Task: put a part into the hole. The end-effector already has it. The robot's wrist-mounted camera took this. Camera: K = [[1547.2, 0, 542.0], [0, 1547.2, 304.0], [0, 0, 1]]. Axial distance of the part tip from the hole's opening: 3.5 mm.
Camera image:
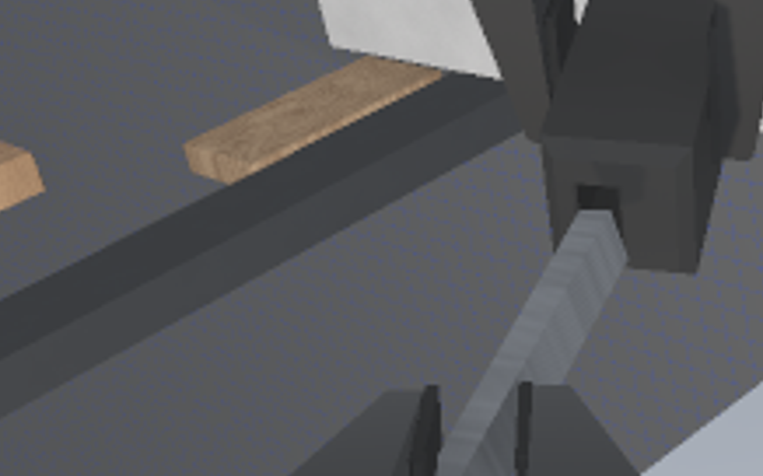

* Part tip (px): [604, 234]
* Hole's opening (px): [598, 215]
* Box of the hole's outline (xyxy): [575, 186, 621, 243]
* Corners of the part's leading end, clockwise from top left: [580, 209], [610, 210], [628, 259], [598, 257]
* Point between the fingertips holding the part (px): [481, 425]
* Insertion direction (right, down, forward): [0.23, -0.71, 0.66]
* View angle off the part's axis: 49.6°
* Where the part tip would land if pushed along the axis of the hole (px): [610, 214]
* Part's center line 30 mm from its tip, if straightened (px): [547, 426]

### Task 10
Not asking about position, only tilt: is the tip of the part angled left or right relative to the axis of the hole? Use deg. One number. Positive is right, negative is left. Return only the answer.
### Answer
9.5

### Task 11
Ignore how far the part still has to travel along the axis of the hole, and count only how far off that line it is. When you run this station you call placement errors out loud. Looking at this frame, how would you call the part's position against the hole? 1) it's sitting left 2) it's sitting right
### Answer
2

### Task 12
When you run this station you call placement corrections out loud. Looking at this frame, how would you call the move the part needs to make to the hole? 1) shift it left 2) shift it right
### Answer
1

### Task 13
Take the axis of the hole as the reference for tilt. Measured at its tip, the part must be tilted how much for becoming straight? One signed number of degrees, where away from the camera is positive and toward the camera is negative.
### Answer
+3.6°

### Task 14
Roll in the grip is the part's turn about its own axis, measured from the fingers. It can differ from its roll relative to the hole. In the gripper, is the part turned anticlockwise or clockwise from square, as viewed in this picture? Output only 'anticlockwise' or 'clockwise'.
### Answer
anticlockwise

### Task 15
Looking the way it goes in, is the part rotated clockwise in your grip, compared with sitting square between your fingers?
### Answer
No

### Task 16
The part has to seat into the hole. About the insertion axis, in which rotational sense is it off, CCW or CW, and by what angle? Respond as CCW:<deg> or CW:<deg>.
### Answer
CCW:13.1
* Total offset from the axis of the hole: 1.5 mm
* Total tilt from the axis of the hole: 10.2°
